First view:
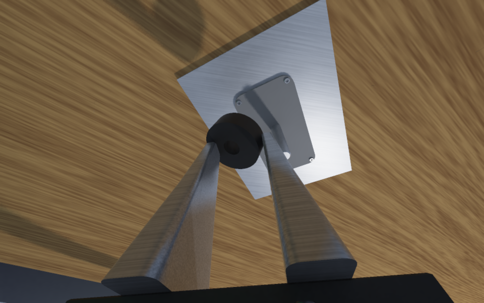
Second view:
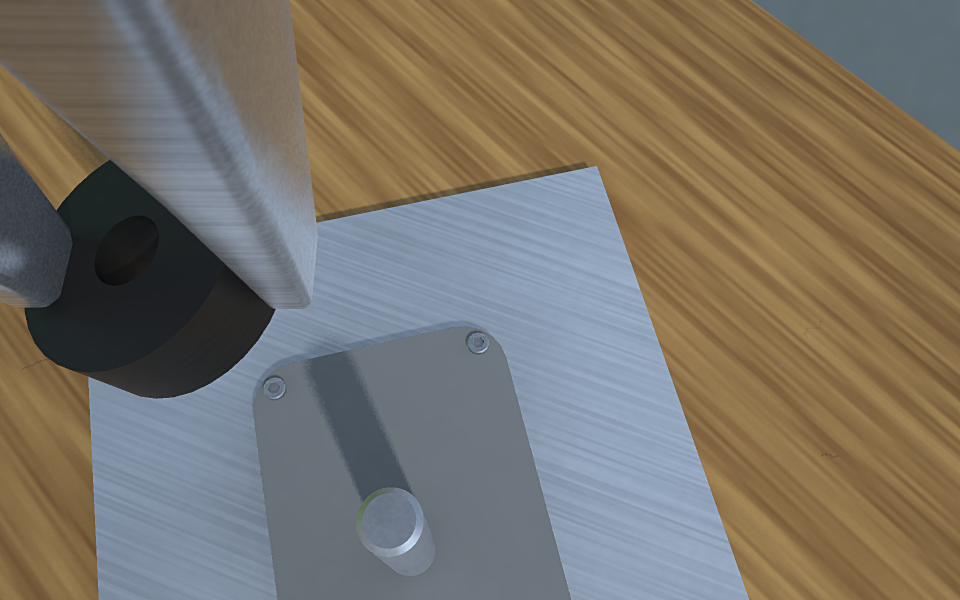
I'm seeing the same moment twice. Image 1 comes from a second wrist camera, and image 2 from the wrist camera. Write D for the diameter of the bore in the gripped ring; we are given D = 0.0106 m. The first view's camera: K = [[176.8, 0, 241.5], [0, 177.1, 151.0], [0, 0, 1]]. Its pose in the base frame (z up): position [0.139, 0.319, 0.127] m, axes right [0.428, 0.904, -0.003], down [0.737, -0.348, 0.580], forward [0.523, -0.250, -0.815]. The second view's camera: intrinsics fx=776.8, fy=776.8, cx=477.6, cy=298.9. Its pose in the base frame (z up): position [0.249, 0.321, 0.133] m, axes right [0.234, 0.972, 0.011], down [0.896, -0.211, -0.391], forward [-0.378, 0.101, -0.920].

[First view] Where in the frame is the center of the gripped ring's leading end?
(238, 136)
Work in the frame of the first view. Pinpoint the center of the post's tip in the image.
(284, 156)
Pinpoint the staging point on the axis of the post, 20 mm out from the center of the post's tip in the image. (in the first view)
(290, 173)
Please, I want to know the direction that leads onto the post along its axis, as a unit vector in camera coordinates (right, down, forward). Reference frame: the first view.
[0.00, -0.58, 0.81]
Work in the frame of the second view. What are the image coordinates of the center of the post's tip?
(389, 520)
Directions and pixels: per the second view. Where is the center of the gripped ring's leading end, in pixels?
(187, 286)
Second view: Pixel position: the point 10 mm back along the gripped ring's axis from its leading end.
(140, 258)
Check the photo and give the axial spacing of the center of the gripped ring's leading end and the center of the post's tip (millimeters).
12.4 mm
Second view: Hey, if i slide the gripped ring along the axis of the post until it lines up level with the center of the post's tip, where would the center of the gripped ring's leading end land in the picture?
(212, 317)
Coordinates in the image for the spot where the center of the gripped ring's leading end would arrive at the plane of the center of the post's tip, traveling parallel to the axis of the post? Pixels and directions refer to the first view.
(239, 127)
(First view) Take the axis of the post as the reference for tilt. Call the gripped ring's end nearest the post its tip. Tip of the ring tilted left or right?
Right
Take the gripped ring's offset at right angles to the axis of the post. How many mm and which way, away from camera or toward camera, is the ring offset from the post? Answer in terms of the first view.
32.8 mm toward the camera.
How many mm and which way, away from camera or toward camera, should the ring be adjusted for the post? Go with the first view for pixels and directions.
32.8 mm away from the camera.
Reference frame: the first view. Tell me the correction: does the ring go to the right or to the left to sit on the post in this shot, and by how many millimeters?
To the right, 30.3 millimeters
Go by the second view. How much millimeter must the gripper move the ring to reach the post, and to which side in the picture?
30.6 mm to the right
